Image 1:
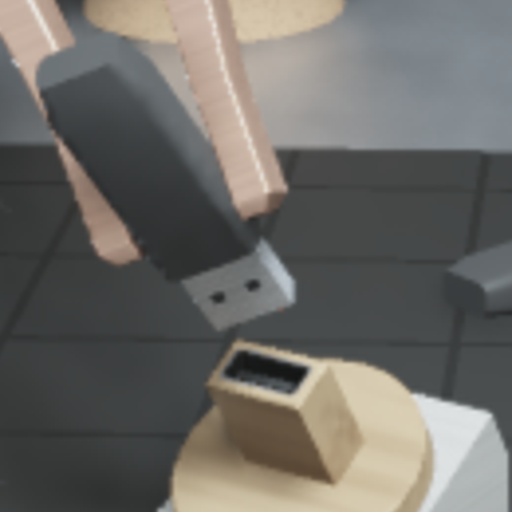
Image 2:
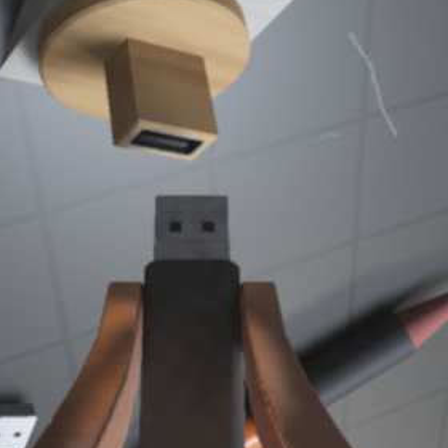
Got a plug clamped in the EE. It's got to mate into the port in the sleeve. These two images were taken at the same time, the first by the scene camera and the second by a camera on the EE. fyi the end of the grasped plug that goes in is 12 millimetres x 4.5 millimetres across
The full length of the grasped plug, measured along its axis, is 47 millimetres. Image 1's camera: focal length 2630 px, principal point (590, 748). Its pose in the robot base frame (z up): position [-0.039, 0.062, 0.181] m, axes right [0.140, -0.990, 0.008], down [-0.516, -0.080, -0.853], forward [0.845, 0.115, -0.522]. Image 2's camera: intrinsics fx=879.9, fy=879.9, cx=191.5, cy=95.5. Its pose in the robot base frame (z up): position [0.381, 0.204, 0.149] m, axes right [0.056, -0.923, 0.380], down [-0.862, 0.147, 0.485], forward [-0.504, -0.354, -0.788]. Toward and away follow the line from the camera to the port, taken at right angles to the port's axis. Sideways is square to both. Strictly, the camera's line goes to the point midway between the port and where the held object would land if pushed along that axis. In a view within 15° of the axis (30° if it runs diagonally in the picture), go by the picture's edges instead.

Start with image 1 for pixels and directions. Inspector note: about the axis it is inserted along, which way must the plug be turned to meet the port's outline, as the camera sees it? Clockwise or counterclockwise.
clockwise
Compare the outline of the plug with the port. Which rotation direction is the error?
Counterclockwise
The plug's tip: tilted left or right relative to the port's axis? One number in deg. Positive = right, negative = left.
8
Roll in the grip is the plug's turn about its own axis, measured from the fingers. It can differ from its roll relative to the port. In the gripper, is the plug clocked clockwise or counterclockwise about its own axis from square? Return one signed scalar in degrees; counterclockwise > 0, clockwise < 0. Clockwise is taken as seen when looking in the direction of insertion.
0
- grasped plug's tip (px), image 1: (255, 307)
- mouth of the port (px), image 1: (266, 372)
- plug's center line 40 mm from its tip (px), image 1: (107, 101)
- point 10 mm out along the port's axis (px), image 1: (242, 324)
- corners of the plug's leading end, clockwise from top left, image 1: (216, 309), (294, 281), (294, 304), (216, 332)
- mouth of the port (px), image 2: (166, 142)
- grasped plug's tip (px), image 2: (191, 200)
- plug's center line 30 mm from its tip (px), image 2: (191, 384)
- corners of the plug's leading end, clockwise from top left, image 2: (155, 194), (228, 194), (227, 207), (156, 207)
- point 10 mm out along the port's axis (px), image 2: (174, 193)
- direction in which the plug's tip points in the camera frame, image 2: [0.00, -0.83, 0.56]
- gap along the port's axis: 12.0 mm
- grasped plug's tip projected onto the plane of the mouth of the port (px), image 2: (181, 138)
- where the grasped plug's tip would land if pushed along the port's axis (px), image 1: (283, 365)
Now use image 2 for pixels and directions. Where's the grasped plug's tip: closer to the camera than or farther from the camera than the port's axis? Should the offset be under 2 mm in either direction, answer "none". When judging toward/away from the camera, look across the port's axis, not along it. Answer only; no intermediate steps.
none
